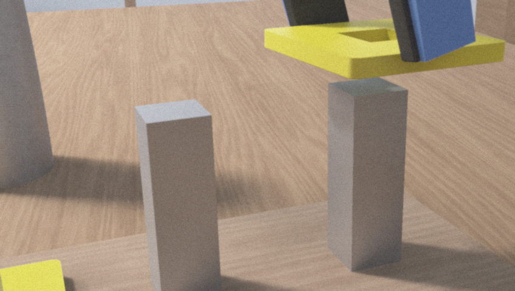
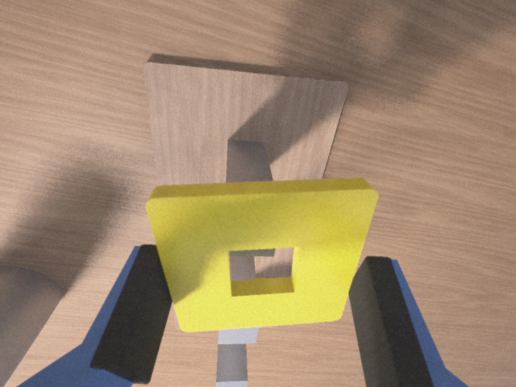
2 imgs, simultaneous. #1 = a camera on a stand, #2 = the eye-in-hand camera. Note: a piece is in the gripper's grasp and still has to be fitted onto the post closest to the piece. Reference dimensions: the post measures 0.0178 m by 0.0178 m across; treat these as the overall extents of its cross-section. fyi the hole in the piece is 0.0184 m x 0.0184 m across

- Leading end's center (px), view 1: (377, 53)
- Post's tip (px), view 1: (367, 86)
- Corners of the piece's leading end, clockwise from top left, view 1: (262, 46), (396, 34), (507, 61), (352, 80)
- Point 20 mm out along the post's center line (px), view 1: (368, 20)
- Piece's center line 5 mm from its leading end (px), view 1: (378, 36)
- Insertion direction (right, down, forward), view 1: [0.03, 0.94, 0.33]
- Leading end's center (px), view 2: (261, 257)
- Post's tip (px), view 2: (250, 237)
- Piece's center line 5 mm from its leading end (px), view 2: (263, 271)
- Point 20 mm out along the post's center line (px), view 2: (255, 292)
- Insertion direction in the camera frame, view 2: [-0.07, -0.56, 0.82]
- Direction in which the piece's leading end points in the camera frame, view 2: [-0.08, -0.54, 0.84]
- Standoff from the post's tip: 10.3 mm
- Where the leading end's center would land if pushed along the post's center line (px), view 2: (258, 232)
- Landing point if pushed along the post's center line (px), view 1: (376, 87)
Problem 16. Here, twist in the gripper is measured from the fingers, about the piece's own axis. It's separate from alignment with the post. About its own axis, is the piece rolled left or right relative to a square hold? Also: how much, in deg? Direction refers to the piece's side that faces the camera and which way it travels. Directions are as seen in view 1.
Right, 1°
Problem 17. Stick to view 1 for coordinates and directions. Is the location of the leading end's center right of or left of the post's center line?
Right
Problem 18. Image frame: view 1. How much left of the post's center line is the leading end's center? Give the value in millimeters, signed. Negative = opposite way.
-3.0
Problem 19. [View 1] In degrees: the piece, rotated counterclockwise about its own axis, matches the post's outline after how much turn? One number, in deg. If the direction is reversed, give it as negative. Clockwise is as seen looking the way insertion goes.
-6
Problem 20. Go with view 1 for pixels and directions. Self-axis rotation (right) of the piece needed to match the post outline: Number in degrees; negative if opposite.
-6
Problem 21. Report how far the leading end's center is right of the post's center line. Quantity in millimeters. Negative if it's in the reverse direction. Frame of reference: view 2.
2.7
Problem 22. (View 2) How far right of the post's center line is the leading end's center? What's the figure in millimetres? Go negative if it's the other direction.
2.7
